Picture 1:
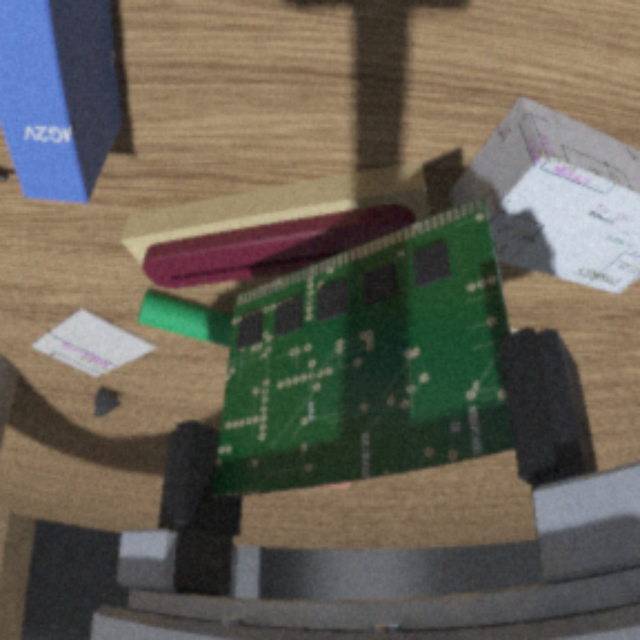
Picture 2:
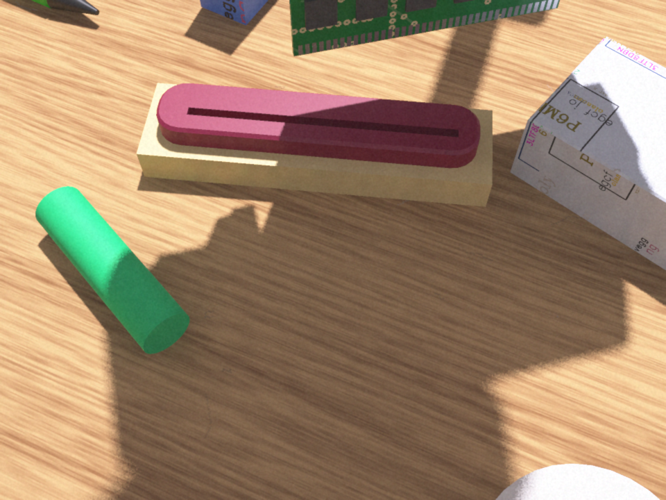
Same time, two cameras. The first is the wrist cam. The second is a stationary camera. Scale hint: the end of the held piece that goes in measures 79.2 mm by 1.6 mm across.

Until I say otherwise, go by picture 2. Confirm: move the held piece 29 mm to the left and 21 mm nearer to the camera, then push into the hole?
Not yet. Twist the held piece 20° clockwise, as seen from its tail end. Then make that move, and slide it straight in.
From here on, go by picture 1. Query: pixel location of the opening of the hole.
(278, 262)
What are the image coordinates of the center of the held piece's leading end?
(346, 253)
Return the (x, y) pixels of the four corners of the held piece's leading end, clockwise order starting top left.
(240, 294), (475, 198), (478, 202), (244, 296)
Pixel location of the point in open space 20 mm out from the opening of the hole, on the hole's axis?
(273, 314)
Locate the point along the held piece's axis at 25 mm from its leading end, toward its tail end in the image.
(346, 334)
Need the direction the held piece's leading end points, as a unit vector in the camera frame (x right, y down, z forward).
[0.00, -0.80, 0.61]
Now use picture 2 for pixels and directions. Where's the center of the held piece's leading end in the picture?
(427, 30)
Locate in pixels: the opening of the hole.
(321, 122)
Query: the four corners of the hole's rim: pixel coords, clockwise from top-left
(190, 107), (456, 129), (456, 137), (188, 114)
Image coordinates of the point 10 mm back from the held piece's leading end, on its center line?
(431, 3)
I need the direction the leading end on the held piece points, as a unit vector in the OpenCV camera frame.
[0.00, 0.51, 0.86]
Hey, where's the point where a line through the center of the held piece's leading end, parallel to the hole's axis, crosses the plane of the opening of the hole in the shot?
(421, 74)
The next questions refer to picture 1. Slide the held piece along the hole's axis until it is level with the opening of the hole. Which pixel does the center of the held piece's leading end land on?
(346, 204)
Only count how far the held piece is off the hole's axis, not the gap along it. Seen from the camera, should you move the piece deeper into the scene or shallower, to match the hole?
Deeper
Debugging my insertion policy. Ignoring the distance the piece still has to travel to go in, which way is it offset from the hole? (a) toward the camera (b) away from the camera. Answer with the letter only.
a
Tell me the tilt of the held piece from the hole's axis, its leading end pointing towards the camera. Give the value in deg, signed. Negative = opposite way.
0
